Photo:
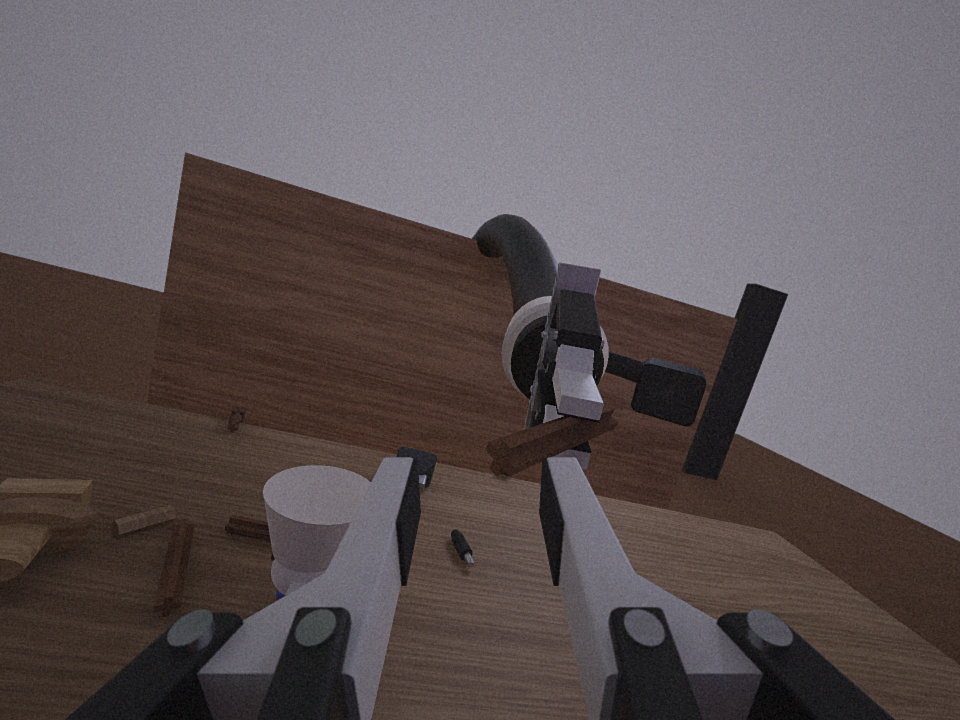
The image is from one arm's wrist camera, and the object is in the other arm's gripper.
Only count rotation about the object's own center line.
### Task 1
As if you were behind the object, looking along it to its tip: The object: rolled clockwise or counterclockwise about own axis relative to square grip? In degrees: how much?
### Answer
counterclockwise, 16 degrees
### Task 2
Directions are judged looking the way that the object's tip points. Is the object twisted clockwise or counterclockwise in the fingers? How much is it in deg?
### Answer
counterclockwise, 16 degrees
